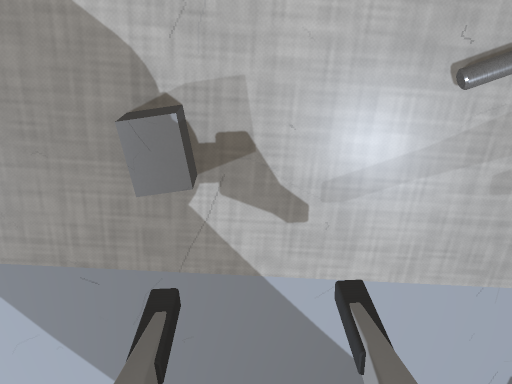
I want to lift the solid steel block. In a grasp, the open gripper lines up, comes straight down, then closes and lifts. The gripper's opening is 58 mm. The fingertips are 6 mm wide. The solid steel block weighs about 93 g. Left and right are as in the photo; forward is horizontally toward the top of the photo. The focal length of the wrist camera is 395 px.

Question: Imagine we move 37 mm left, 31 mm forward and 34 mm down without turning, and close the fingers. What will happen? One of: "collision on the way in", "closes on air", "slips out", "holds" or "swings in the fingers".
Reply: holds

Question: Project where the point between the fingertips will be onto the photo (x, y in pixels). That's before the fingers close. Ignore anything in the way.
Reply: (166, 184)

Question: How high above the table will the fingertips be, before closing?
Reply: 8 mm
